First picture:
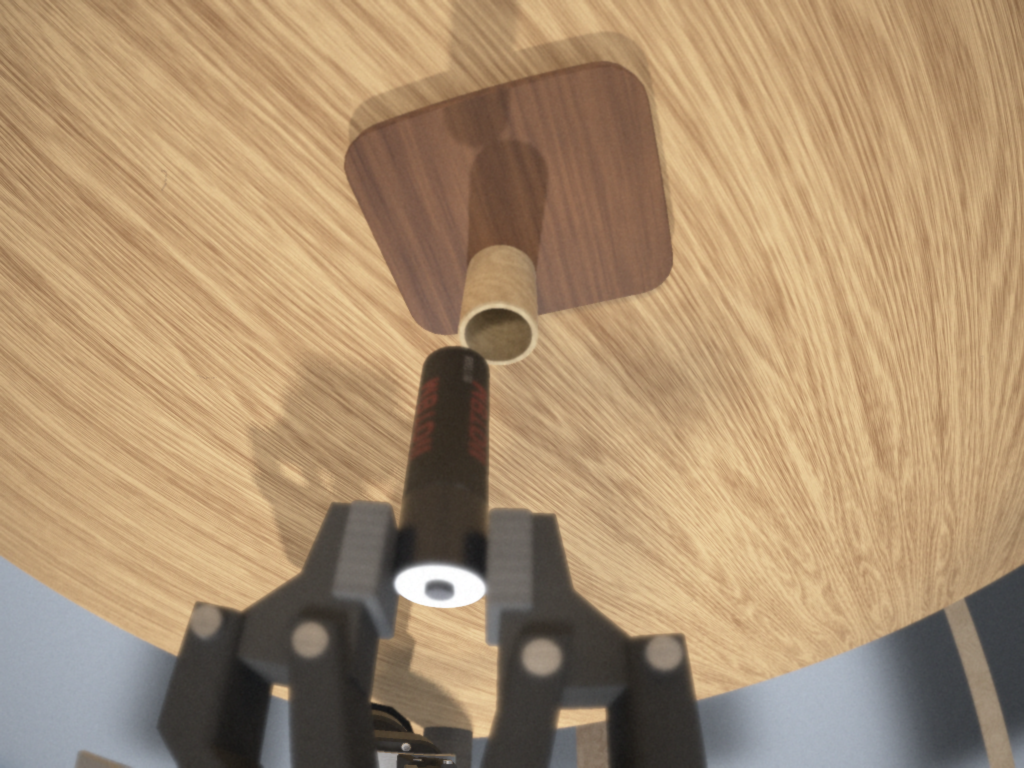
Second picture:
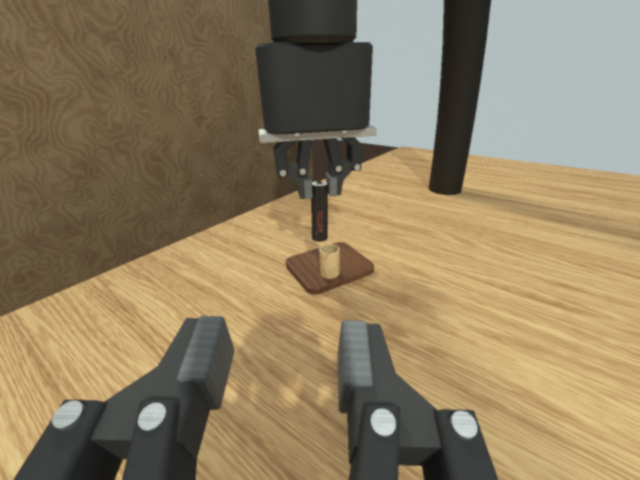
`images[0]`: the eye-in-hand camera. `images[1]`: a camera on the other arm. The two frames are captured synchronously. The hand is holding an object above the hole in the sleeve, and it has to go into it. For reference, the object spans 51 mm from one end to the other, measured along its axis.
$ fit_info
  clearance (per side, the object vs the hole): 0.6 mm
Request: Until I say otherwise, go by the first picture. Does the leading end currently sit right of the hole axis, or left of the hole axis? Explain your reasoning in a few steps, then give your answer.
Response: Leading end at (456, 371), hole at (498, 335)
Gap along the axis ≈ 12.3 mm
Pushed straight in, it lands at (460, 336)
Its miss has a component of 37.2 px left
Scale that way ≈ 4.38 px/mm
Offset = 37.2 / 4.38 = 8.5 mm
So: Left
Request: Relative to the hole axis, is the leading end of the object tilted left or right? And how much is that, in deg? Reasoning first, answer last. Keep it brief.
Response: Leading end at (456, 371)
50 mm back along its center line: (439, 588)
If it were straight, that would be at (429, 593)
The difference has a component of 9.9 px right
At about 6.71 px/mm, that's 9.9 / 6.71 = 1.5 mm
Its rear end leans asin(1.5 / 50) = 2° that way, so its leading end points left
So: 2 degrees left
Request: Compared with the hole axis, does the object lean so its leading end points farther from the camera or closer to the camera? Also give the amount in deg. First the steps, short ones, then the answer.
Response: If it were straight, the object would be seen about 42° from end-on
It's seen about 40° from end-on
Its rear end leans 42 - 40 = 2° closer to the camera, so its leading end points farther from the camera
So: 2 degrees farther
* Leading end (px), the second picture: (319, 238)
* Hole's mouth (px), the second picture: (329, 248)
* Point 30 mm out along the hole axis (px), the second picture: (328, 219)
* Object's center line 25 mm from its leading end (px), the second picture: (319, 212)
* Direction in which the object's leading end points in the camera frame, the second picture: [0.00, 0.89, 0.46]
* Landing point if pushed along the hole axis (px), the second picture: (320, 250)
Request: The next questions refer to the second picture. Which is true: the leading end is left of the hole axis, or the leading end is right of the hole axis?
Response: Left
